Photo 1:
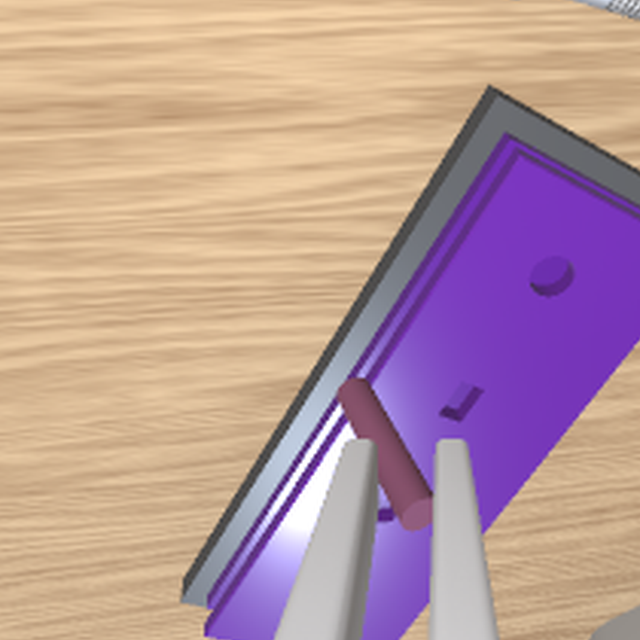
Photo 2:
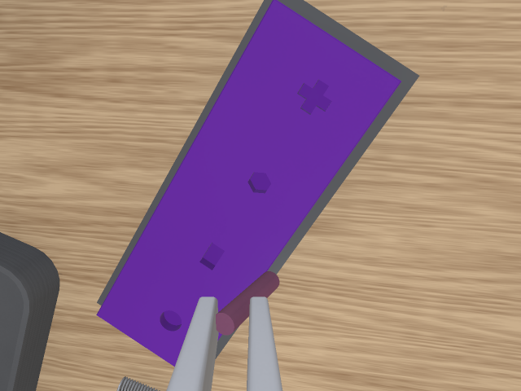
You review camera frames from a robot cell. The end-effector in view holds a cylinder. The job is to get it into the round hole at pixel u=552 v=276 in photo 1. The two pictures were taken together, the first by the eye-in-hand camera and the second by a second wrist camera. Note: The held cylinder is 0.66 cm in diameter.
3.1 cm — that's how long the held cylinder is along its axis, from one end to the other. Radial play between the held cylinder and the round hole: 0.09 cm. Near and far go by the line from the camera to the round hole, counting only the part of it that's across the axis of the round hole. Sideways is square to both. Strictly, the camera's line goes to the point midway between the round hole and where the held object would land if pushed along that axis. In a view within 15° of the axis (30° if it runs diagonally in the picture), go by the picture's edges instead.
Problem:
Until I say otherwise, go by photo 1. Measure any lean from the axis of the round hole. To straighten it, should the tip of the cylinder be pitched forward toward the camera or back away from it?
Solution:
The tip should be pitched back away from the camera.
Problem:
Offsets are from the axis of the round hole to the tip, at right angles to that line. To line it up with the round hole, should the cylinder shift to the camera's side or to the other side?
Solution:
the camera's side
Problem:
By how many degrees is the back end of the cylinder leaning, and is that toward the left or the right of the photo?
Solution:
14°, toward the right.
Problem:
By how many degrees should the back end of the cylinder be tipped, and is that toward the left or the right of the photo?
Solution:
14°, toward the left.
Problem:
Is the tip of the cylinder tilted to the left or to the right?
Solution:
The tip is tilted to the left.
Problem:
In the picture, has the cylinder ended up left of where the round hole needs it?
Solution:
Yes
